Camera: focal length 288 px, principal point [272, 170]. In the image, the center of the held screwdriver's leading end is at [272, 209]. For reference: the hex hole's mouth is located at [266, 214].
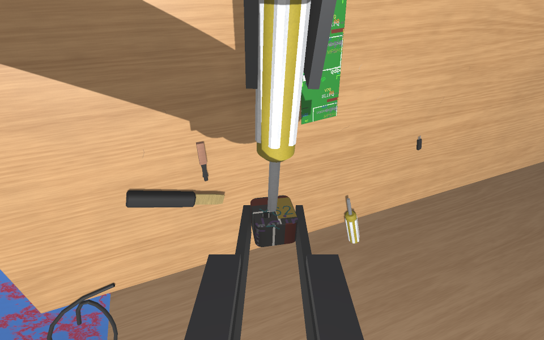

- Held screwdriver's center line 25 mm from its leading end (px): [274, 174]
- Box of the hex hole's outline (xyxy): [261, 211, 271, 217]
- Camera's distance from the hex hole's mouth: 17.0 cm
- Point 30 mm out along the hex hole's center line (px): [267, 171]
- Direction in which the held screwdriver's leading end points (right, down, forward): [-0.04, 0.80, 0.59]
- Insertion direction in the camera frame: [-0.03, 0.84, 0.54]
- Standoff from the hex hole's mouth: 5.7 mm
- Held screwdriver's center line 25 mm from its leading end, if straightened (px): [273, 172]

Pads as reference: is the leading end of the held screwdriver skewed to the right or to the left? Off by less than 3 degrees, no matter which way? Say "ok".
ok

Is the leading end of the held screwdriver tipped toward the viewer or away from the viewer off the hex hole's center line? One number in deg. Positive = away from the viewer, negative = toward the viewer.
4

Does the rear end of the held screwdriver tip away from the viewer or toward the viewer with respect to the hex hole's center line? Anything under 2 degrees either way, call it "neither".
Toward

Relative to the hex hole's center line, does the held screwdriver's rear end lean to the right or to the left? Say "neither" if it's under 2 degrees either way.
neither

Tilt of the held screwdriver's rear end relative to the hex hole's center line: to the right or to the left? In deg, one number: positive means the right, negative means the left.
1

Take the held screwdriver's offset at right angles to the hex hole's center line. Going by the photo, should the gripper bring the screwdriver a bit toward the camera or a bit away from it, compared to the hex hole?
A bit away from the camera, 2.0 mm.

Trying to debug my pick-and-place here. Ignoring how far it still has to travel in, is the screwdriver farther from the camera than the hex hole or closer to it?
Closer

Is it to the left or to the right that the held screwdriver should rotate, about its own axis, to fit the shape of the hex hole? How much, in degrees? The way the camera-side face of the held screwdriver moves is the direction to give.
Unclear from this view: somewhere between 26 degrees left and 12 degrees right. I'd look again from closer, or from another side.

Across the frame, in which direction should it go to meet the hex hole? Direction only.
left

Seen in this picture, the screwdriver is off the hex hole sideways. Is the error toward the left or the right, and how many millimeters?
Toward the right, 3.1 mm
